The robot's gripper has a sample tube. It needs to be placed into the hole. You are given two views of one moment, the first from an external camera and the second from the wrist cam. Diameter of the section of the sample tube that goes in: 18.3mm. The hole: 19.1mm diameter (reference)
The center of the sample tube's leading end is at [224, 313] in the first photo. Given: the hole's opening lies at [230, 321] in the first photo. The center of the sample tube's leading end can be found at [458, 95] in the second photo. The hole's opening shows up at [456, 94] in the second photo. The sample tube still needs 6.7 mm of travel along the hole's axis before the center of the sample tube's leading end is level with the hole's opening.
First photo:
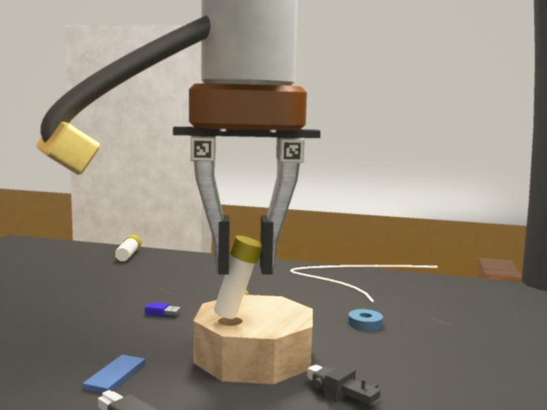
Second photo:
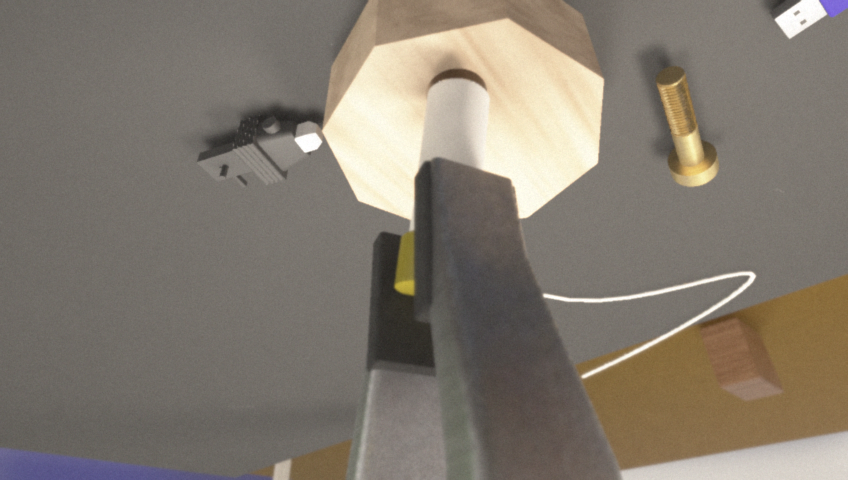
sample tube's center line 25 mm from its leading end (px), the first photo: [234, 283]
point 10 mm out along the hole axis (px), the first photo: [230, 308]
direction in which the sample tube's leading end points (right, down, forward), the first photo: [-0.33, 0.93, 0.15]
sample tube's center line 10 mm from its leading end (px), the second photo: [455, 125]
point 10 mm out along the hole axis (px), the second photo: [457, 116]
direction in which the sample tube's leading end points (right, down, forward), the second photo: [0.12, -0.94, 0.32]
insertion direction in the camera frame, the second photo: [-0.01, -0.82, 0.57]
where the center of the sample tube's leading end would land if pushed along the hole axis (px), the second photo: [457, 81]
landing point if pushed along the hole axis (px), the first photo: [224, 322]

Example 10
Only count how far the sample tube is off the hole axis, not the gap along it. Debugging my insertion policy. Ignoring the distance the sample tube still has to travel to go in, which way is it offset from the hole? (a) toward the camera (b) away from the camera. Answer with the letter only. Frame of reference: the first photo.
a

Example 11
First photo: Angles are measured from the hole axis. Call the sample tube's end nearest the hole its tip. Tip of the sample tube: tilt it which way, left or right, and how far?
18° to the right

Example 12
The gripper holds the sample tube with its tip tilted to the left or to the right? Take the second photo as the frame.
The tip is tilted to the right.

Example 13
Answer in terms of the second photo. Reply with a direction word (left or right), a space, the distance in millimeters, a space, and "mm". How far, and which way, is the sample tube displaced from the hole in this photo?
right 0.7 mm

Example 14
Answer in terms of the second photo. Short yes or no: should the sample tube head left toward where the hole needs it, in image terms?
Yes
